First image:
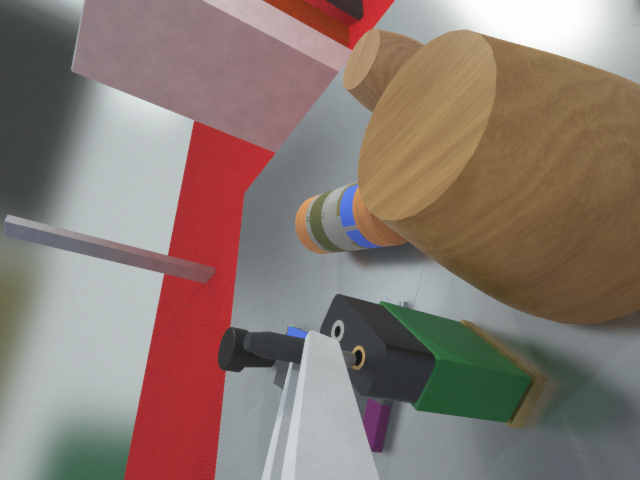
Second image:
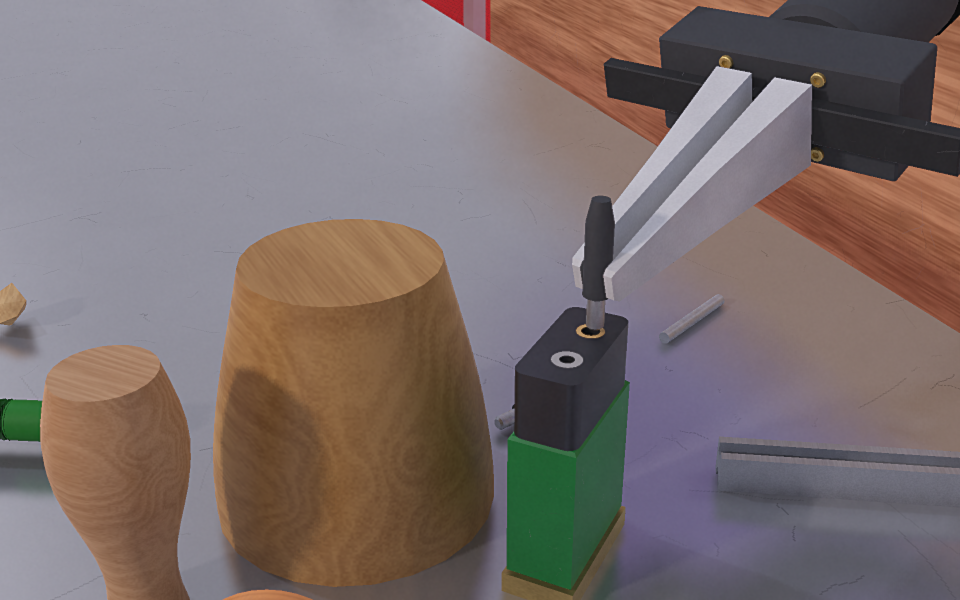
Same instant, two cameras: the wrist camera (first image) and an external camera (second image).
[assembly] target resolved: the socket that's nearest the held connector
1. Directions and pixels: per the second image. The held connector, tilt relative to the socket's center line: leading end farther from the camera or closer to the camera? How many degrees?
0°

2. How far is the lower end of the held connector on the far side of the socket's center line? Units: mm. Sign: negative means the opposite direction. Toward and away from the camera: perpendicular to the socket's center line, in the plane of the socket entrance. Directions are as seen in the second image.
0
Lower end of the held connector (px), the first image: (353, 360)
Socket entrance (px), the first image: (357, 357)
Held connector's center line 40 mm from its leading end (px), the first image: (251, 341)
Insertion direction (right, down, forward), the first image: [0.85, 0.27, 0.45]
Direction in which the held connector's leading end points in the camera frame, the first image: [0.85, 0.27, 0.46]
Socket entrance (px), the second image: (590, 331)
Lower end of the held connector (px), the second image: (594, 327)
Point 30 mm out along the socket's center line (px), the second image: (594, 240)
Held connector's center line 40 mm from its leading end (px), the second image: (601, 203)
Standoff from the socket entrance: 2 mm
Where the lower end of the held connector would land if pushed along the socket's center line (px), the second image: (594, 331)
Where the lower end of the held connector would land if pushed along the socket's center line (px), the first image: (356, 361)
